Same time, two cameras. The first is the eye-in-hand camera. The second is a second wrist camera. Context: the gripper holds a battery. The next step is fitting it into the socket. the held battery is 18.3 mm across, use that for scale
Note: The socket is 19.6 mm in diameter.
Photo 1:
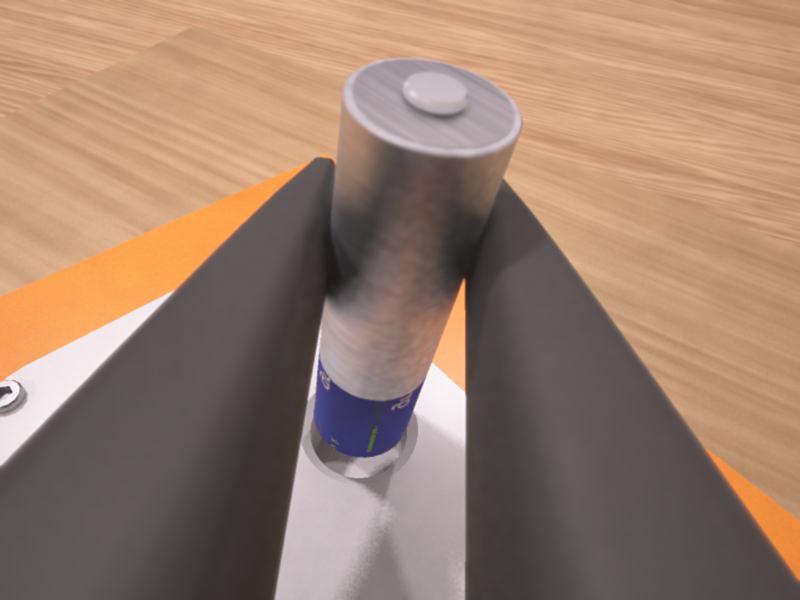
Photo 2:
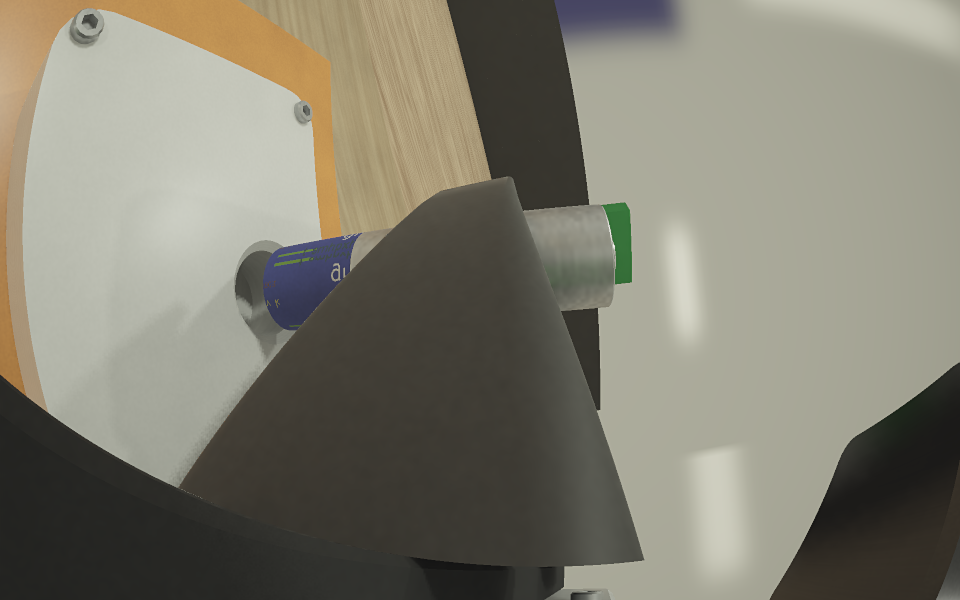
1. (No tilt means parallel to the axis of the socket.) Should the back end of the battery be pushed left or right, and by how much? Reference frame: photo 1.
Left, 4°
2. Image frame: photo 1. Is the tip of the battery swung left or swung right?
It's swung left.
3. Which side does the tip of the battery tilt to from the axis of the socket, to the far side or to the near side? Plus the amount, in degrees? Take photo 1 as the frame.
Near side, 1°
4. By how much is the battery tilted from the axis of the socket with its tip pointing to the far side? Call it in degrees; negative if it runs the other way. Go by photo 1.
-1
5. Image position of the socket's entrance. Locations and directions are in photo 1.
(359, 425)
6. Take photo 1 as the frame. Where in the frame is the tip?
(361, 413)
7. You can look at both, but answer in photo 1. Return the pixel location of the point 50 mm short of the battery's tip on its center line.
(407, 214)
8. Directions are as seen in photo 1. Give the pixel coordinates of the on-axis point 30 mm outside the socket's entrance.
(366, 338)
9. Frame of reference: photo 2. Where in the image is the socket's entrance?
(272, 291)
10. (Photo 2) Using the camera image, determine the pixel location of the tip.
(289, 288)
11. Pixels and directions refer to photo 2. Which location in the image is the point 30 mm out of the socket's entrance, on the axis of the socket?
(386, 272)
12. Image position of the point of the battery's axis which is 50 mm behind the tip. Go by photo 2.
(522, 262)
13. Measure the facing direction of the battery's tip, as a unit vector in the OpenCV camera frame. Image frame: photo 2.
[-0.98, 0.08, 0.17]
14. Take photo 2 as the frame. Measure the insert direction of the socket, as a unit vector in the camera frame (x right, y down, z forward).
[-0.97, 0.11, 0.23]
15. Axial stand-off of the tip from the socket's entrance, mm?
5.1 mm
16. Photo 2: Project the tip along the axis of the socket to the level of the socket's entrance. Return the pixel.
(273, 291)
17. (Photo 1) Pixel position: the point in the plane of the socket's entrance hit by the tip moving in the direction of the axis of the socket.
(360, 425)
